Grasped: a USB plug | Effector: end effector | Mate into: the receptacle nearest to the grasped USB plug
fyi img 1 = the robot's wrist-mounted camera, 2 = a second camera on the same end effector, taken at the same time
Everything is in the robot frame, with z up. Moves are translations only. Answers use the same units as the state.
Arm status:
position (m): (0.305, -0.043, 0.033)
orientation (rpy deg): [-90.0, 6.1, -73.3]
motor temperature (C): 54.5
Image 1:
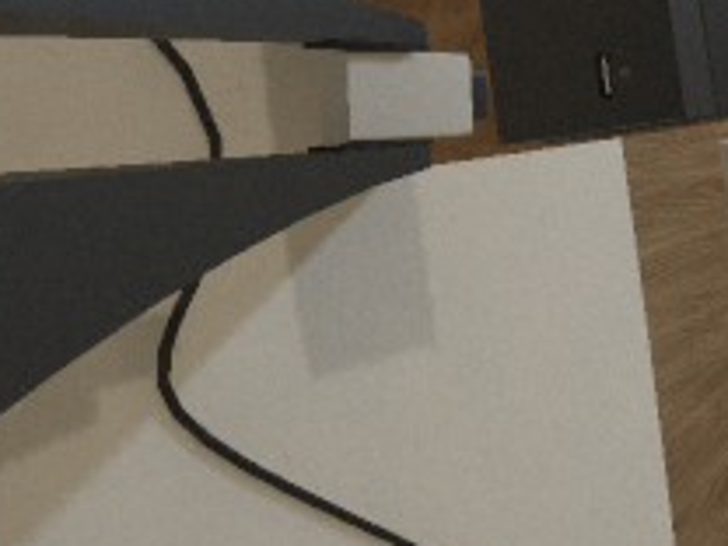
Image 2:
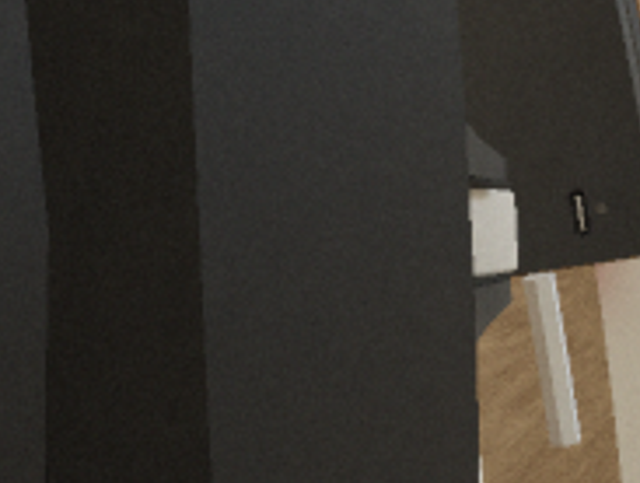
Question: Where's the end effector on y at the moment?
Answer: -0.043 m
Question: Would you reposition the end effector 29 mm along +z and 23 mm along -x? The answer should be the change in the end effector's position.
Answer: (-0.023, 0.000, 0.029)
